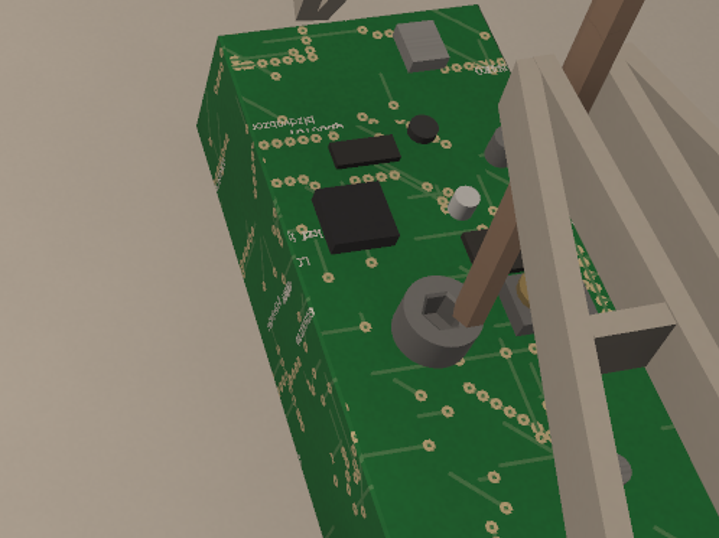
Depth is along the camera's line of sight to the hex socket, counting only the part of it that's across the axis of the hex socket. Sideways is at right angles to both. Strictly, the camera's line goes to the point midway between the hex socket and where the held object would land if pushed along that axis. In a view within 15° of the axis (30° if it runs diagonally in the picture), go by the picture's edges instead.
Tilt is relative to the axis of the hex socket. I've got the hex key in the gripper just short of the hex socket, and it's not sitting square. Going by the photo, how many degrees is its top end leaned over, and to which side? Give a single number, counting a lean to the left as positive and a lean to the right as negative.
4°
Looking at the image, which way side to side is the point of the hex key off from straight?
Right
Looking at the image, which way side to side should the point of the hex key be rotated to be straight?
Left
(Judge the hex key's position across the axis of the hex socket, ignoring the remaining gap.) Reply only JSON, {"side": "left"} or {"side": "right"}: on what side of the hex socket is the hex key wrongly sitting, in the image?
{"side": "right"}
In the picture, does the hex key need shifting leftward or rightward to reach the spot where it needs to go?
It needs shifting leftward.
